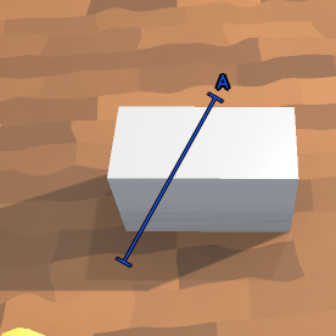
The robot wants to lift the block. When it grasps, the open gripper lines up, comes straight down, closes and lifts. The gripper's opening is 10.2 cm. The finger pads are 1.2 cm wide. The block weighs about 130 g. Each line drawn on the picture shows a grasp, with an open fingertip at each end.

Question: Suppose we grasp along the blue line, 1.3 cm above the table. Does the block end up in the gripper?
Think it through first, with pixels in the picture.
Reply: Open fingertips: (123, 262) and (215, 97)
Way in: clear.
The fingers overlap it by 3.7 cm from their tips.
Width at the pads: 4.0 cm
Once gripped, the pads press on it about 15° from head-on.
Weight: about 130 g
Center of mass: (207, 171), 2.0 cm horizontally from the middle of where it's gripped
The pads can hold that.
Answer: Yes.
